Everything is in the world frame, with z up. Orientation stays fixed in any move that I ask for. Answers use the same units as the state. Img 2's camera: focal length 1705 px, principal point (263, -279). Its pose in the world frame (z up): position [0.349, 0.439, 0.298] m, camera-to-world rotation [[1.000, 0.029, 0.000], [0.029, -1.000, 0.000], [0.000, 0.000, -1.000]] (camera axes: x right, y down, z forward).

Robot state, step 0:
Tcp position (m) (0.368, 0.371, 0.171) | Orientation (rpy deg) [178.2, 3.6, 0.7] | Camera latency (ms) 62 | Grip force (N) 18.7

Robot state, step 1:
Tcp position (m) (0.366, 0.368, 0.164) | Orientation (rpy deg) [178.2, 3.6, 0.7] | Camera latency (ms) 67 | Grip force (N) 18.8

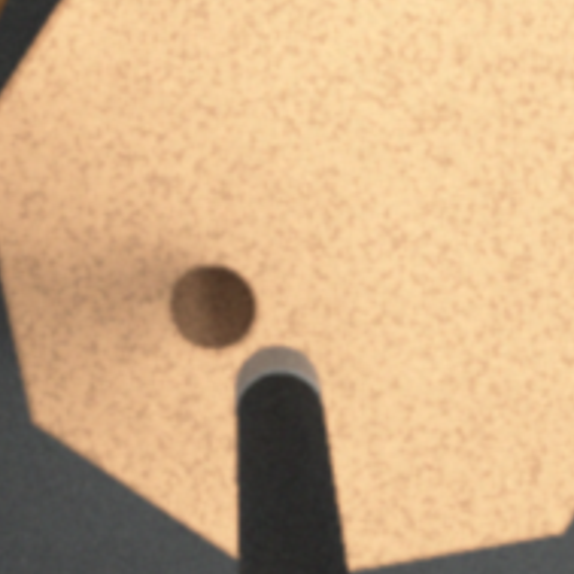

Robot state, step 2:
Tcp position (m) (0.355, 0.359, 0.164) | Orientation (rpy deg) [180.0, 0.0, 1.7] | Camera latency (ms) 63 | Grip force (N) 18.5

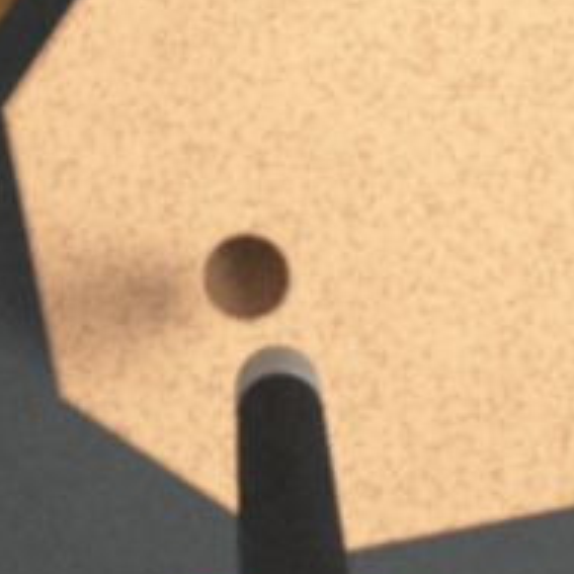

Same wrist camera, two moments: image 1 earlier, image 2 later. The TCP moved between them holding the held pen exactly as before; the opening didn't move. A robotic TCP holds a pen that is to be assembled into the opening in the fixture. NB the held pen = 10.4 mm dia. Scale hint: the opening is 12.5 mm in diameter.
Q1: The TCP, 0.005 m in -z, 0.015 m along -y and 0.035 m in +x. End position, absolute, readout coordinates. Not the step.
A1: (0.390, 0.344, 0.159)
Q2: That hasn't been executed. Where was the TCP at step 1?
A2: (0.366, 0.368, 0.164)
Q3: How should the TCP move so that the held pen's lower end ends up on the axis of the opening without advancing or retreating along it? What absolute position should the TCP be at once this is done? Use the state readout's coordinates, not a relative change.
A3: (0.351, 0.358, 0.164)
